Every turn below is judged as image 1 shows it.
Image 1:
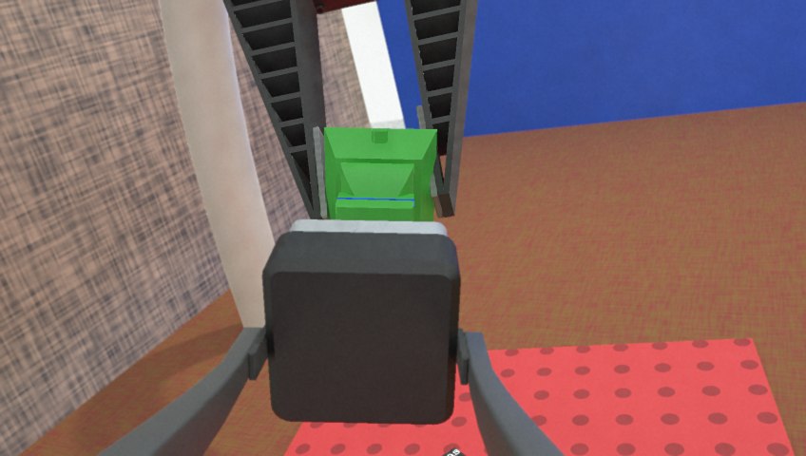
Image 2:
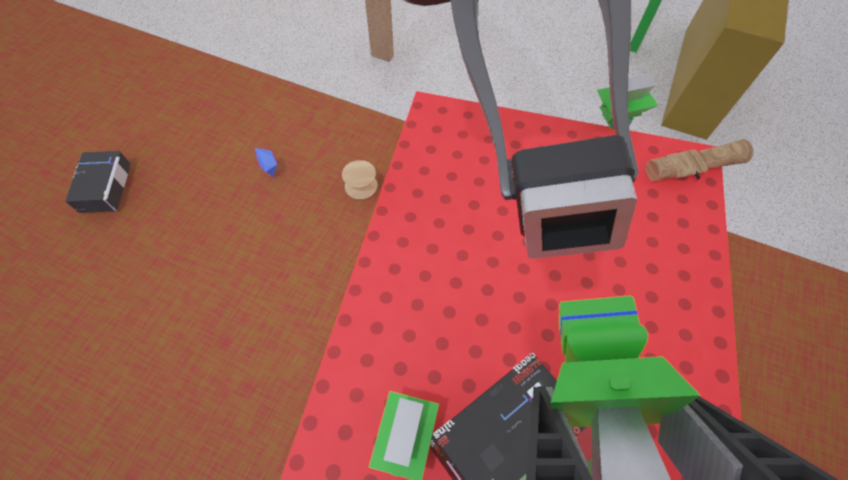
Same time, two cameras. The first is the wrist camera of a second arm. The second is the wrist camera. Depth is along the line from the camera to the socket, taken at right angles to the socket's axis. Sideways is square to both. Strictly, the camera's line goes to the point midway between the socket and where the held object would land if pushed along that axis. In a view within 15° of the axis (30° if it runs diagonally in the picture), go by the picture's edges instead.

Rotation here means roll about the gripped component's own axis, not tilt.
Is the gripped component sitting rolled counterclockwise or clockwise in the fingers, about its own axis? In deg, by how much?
13° clockwise
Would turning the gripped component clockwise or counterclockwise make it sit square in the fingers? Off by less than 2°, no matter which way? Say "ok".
counterclockwise
